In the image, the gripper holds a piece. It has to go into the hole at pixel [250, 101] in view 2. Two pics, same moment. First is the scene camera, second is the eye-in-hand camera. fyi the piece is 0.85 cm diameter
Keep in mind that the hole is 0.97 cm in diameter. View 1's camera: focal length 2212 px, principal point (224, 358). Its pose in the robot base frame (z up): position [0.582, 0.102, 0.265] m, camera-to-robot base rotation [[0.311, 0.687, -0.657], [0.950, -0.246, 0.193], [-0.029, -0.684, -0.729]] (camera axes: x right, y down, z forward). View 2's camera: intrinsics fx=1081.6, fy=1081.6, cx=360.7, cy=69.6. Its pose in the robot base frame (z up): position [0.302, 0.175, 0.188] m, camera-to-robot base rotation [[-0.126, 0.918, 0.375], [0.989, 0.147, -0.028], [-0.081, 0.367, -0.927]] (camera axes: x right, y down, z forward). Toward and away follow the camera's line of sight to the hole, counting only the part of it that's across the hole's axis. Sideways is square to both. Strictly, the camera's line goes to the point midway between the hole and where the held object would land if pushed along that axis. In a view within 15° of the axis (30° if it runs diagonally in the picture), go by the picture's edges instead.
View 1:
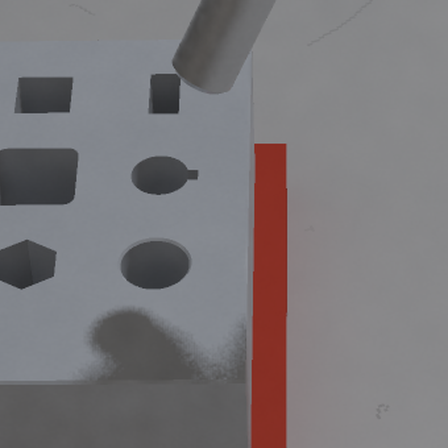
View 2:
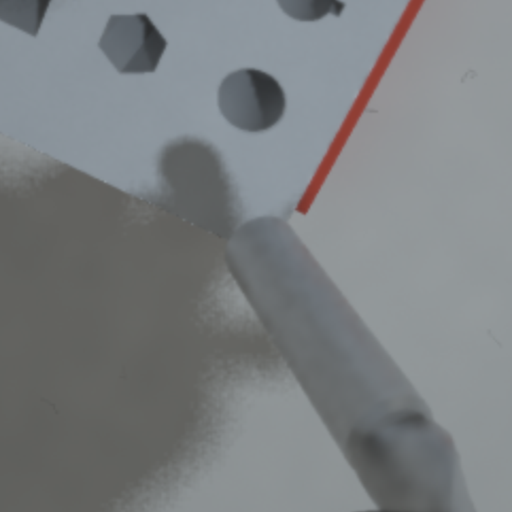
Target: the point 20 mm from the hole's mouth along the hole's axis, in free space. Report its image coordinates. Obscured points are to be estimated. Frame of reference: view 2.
(222, 164)

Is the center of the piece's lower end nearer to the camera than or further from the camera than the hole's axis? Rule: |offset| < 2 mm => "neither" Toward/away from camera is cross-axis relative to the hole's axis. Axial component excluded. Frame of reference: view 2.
neither

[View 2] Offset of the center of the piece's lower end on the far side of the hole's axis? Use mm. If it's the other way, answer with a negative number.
0.9

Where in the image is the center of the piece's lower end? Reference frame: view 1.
(199, 78)

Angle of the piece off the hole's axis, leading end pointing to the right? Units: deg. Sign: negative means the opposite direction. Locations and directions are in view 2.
-27

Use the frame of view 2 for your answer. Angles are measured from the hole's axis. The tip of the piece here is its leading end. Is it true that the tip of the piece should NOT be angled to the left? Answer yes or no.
yes

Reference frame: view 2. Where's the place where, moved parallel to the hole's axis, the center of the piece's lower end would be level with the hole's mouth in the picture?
(297, 125)

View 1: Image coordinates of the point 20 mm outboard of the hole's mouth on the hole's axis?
(146, 156)

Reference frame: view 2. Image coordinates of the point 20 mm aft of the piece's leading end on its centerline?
(325, 343)

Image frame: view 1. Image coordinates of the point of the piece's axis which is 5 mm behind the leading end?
(215, 46)

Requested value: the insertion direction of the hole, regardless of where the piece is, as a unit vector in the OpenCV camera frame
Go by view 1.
[0.03, 0.68, 0.73]

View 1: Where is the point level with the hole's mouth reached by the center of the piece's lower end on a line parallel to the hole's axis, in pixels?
(208, 263)

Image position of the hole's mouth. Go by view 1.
(154, 263)

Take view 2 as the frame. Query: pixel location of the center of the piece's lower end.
(258, 246)

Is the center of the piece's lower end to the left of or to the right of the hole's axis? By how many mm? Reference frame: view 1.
7.5 mm right
